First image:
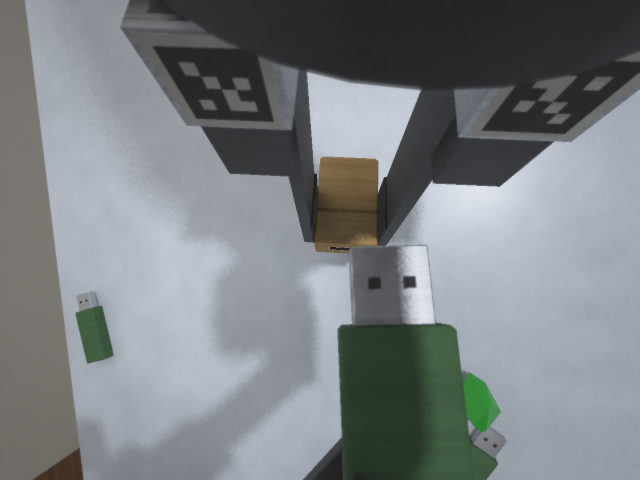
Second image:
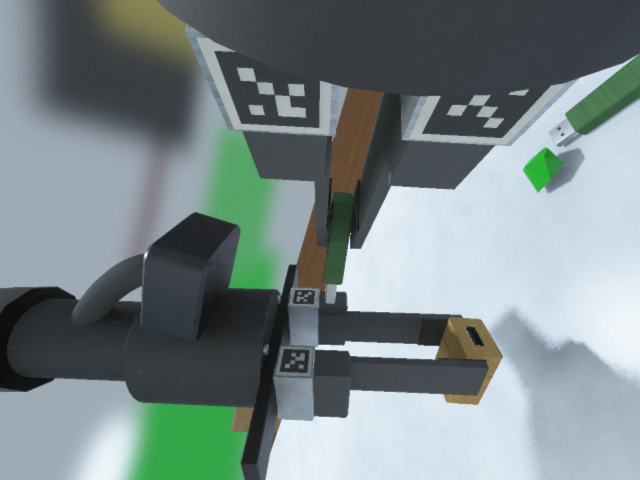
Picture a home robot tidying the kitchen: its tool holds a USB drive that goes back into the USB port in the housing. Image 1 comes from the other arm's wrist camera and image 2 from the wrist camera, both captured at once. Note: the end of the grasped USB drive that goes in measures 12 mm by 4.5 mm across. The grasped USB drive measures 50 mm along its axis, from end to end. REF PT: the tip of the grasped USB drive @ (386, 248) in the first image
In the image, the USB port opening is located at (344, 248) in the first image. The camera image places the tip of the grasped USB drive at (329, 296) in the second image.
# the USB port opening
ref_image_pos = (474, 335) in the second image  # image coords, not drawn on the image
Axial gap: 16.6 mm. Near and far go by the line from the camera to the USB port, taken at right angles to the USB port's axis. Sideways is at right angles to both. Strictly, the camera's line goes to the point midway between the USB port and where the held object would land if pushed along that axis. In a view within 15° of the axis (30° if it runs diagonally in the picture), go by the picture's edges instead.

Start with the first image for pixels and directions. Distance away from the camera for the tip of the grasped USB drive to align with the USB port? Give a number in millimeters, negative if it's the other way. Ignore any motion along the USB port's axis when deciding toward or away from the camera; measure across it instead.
73.2

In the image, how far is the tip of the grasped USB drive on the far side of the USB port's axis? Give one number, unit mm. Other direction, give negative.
-73.2

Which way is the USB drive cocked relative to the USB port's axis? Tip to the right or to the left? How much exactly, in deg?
5.0° left

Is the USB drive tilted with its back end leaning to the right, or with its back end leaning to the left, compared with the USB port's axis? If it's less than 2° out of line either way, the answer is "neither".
right

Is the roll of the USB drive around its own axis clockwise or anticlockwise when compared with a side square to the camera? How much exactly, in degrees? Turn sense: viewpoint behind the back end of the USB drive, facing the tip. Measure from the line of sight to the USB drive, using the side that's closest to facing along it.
11.9° clockwise

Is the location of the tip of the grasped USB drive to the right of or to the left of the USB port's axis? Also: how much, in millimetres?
9.7 mm right

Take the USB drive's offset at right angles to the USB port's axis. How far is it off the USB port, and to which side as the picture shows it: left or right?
9.7 mm to the right

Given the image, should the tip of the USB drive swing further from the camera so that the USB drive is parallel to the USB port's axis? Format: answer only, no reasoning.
yes

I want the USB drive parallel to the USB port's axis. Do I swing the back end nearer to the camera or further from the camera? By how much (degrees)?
3.2° nearer
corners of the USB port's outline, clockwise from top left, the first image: (329, 246), (359, 248), (358, 251), (329, 249)
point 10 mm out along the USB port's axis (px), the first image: (343, 272)
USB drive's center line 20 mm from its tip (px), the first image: (396, 381)
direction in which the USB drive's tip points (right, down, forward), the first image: [-0.03, -0.98, 0.21]
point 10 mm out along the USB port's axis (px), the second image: (480, 321)
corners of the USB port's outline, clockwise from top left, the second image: (464, 326), (474, 326), (484, 346), (474, 345)
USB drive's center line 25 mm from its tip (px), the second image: (335, 250)
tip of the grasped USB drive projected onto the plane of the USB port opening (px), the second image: (327, 321)
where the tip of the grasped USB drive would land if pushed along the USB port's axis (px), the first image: (386, 156)
